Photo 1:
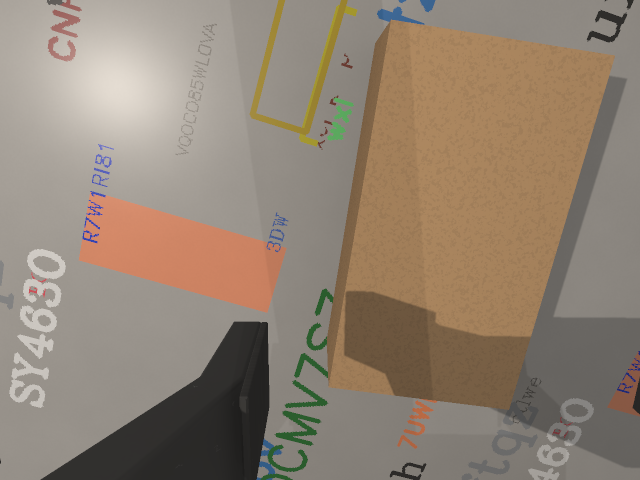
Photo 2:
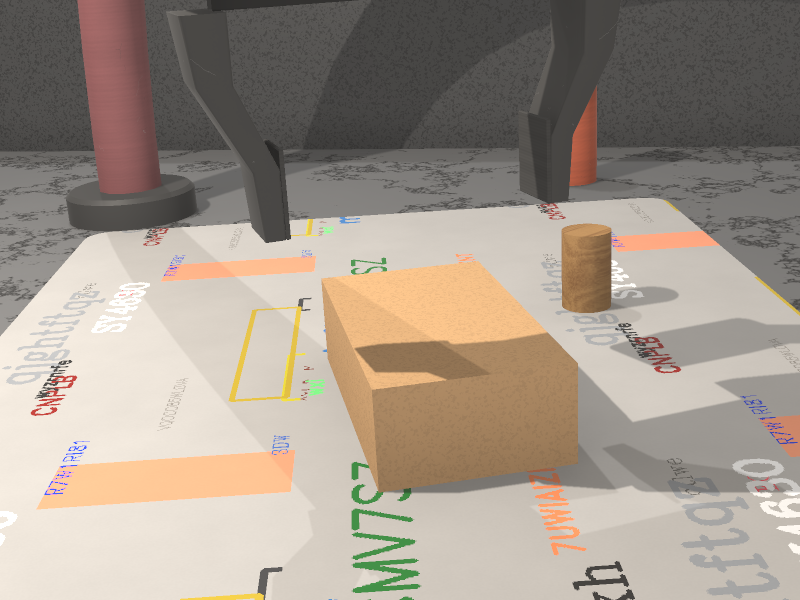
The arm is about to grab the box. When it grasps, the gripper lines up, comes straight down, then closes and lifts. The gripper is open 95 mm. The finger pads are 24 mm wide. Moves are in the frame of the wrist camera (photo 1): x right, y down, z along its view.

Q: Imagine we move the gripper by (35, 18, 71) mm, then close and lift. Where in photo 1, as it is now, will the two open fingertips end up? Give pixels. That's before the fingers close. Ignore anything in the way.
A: (372, 357) and (597, 359)

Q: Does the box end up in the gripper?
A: No.

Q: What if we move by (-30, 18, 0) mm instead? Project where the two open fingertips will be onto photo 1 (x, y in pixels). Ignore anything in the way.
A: (152, 434) and (524, 436)

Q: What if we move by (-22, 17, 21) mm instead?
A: (204, 401) and (516, 404)

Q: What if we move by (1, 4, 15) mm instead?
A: (278, 364) and (605, 366)

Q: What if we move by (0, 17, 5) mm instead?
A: (271, 423) and (627, 426)
